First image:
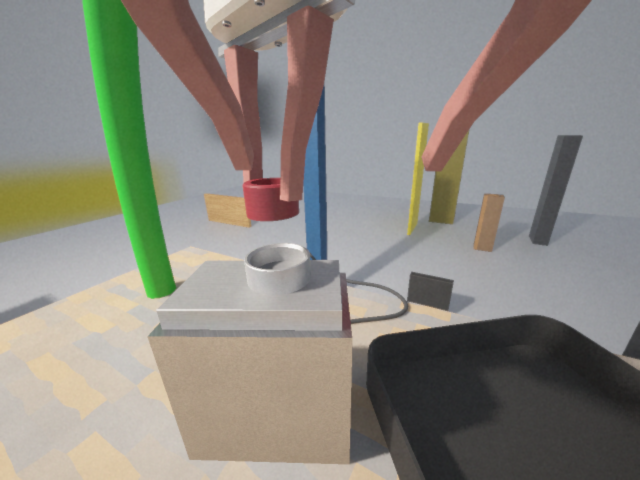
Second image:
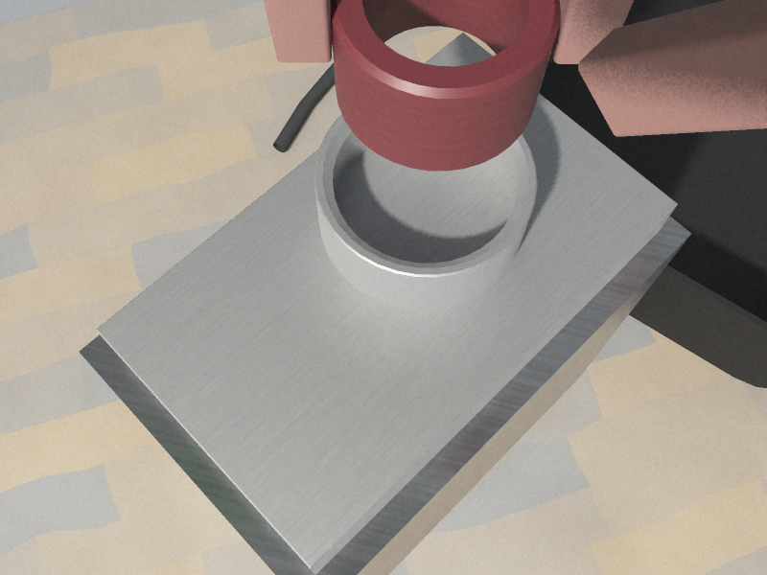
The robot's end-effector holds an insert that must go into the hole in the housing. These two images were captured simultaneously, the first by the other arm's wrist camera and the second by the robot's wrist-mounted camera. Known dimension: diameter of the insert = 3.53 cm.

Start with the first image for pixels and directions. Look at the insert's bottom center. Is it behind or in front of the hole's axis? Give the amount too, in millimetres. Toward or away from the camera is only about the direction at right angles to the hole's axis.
0 mm
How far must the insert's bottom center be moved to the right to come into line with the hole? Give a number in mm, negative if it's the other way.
0
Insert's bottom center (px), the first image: [273, 213]
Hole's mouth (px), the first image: [277, 255]
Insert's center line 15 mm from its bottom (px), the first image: [271, 191]
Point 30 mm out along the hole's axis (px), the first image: [273, 215]
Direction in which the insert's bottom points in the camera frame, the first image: [0.03, 0.93, 0.37]
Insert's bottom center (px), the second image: [436, 84]
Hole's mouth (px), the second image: [425, 174]
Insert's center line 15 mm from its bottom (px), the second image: [442, 26]
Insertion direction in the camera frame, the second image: [-0.01, 0.39, 0.92]
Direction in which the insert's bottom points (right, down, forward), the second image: [-0.01, 0.39, 0.92]
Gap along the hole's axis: 31 mm
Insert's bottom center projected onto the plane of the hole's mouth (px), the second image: [425, 174]
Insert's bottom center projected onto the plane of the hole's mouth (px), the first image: [277, 255]
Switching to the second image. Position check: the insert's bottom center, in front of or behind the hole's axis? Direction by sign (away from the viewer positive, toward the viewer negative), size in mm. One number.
0
